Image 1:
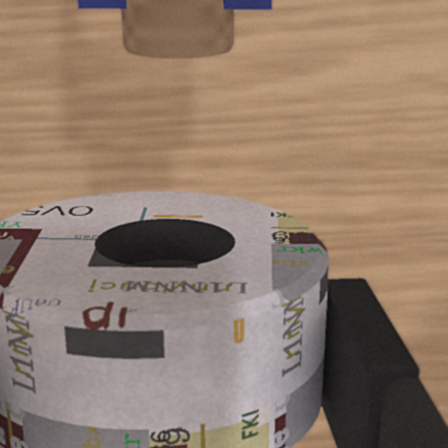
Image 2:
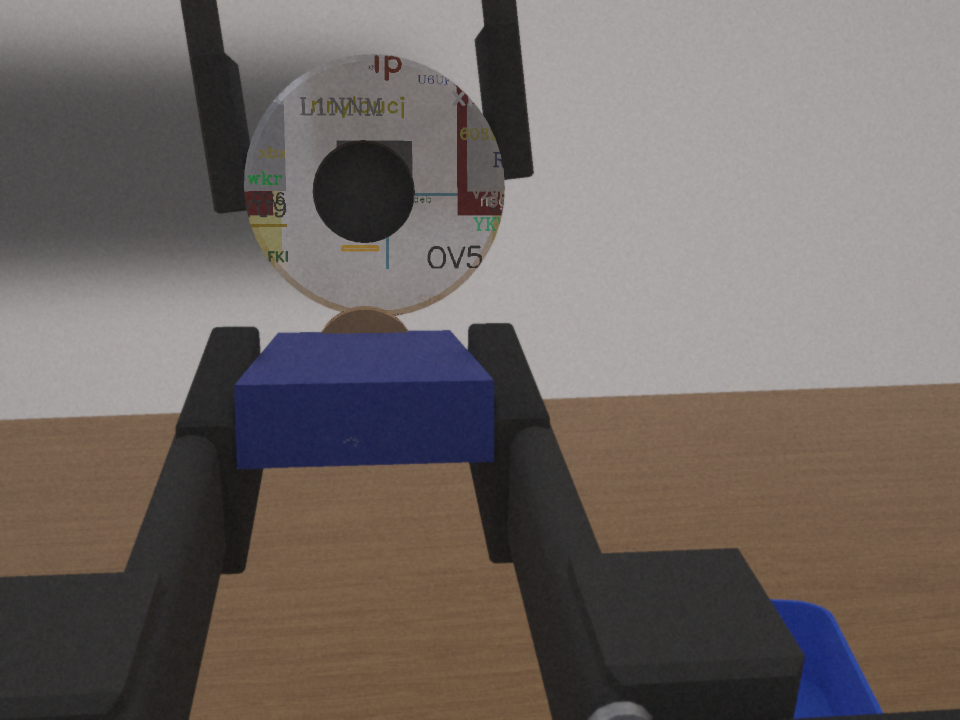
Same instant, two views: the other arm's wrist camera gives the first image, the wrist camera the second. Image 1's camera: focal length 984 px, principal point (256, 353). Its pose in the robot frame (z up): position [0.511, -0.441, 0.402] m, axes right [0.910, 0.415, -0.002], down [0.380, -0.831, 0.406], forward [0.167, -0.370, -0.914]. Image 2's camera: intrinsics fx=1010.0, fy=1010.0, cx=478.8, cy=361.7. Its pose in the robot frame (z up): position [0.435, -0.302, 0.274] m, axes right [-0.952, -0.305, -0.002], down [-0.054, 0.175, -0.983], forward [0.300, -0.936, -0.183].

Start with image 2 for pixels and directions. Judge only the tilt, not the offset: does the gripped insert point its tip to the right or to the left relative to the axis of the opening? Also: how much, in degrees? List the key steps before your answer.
Tip at (365, 354)
50 mm back along its center line: (366, 401)
If it were straight, that would be at (362, 403)
The difference has a component of 3.3 px to the right
At about 7.91 px/mm, that's 3.3 / 7.91 = 0.4 mm
Its tail end leans asin(0.4 / 50) = 0° that way
Answer: 0 degrees
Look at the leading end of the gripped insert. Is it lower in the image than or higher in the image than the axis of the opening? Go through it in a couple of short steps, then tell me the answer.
Tip at (365, 354), opening at (364, 191)
Gap along the axis ≈ 21.1 mm
Pushed straight in, it lands at (366, 341)
Its miss has a component of 149.2 px toward the bottom of the picture
Scale that way ≈ 5.15 px/mm
Offset = 149.2 / 5.15 = 29.0 mm
Answer: lower
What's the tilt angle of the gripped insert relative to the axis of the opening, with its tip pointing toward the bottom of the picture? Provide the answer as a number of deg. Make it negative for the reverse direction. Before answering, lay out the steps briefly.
Tip at (365, 354)
50 mm back along its center line: (366, 401)
If it were straight, that would be at (362, 403)
The difference has a component of 1.5 px toward the top of the picture
At about 7.74 px/mm, that's 1.5 / 7.74 = 0.2 mm
Its tail end leans asin(0.2 / 50) = 0° that way
Answer: 0
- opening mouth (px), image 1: (165, 241)
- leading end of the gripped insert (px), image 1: (178, 48)
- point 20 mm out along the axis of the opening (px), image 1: (160, 96)
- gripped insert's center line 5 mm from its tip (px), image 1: (177, 15)
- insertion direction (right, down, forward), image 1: [-0.01, 0.89, 0.45]
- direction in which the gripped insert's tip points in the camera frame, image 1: [0.00, 0.89, 0.45]
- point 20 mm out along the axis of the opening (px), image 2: (363, 187)
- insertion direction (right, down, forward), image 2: [-0.10, -0.13, 0.99]
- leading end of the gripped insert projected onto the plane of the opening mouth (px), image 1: (181, 180)
